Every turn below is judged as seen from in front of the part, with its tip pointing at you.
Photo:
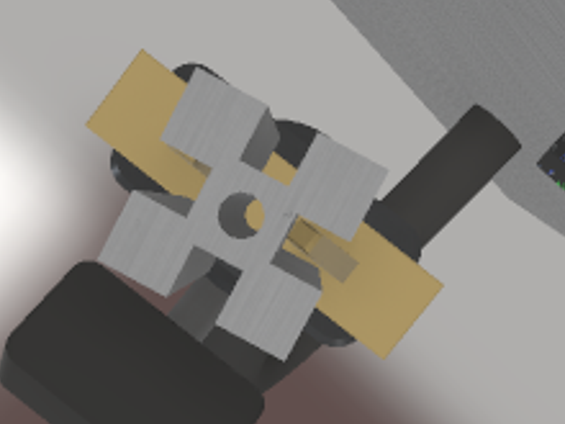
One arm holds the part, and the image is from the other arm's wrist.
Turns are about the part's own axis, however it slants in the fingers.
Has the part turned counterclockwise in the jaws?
Yes
